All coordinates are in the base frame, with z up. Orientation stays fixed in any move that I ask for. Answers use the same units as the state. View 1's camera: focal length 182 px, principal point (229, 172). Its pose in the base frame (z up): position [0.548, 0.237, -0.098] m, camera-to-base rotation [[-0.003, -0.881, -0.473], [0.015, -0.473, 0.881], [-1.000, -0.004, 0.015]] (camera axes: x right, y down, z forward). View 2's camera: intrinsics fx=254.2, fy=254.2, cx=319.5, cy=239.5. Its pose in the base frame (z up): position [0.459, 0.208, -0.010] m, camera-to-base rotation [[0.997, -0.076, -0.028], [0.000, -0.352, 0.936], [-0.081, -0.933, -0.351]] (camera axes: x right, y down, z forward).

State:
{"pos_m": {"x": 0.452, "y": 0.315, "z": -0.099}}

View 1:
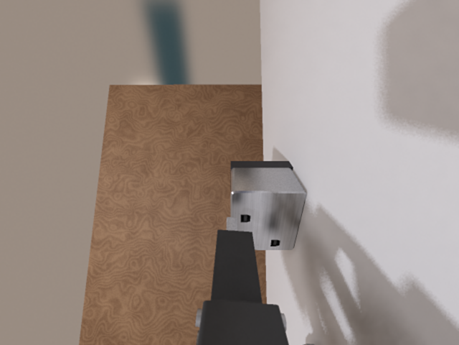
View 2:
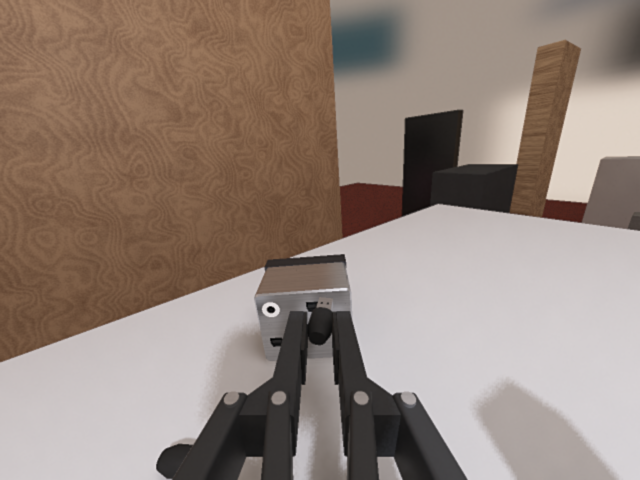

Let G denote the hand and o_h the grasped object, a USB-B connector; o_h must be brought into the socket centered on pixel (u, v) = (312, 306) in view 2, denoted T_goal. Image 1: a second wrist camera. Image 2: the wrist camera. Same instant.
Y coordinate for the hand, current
0.315
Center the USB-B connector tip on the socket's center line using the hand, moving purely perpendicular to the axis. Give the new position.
{"x": 0.443, "y": 0.315, "z": -0.110}
